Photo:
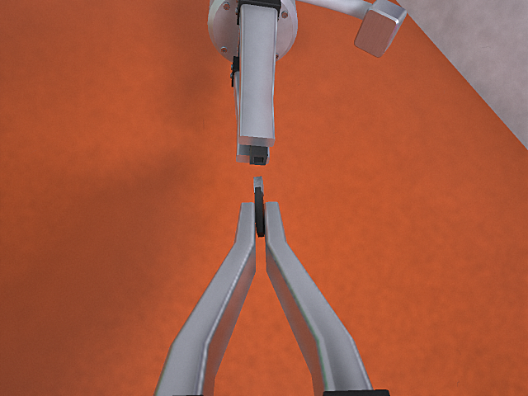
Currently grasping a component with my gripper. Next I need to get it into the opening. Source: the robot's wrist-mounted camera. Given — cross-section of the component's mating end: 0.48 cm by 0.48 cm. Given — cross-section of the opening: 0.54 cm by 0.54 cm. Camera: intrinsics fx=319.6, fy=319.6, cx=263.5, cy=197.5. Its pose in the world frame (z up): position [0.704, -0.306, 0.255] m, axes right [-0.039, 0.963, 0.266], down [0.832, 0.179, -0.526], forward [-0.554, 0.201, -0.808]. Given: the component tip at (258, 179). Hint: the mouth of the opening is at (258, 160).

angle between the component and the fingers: 23°
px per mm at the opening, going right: 1.8
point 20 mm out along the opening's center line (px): (259, 189)
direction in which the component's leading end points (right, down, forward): [-0.04, -0.84, 0.55]
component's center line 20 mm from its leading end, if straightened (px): (259, 210)
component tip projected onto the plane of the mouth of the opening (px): (258, 162)
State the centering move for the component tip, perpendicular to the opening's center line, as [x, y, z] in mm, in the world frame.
[0.1, -0.2, 2.1]
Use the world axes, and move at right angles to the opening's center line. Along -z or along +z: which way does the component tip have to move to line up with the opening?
+z
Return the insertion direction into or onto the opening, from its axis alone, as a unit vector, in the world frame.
[-1.00, -0.08, 0.03]
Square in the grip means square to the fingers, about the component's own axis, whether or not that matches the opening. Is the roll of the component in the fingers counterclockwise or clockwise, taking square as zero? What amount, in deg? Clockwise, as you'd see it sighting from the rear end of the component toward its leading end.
Hard to tell from this view: probably between 3° clockwise and 43° counterclockwise. I'd look again from closer, or from another side.
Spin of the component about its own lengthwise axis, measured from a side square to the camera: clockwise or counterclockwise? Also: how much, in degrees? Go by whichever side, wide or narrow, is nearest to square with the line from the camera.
Can't tell exactly from this view: somewhere between 32° clockwise and 14° counterclockwise. I'd look again from closer, or from another side.
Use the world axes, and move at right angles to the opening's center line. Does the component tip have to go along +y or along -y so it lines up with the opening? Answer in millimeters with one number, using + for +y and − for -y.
-0.2
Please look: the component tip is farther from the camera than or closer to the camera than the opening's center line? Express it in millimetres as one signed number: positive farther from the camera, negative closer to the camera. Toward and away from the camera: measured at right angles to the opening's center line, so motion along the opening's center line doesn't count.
+2.0
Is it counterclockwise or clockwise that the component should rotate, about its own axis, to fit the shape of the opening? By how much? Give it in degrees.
Can't tell exactly from this view: probably between 32° clockwise and 14° counterclockwise. A closer look or another angle would help.
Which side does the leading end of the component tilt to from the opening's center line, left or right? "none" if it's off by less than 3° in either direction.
none
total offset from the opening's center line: 2.1 mm
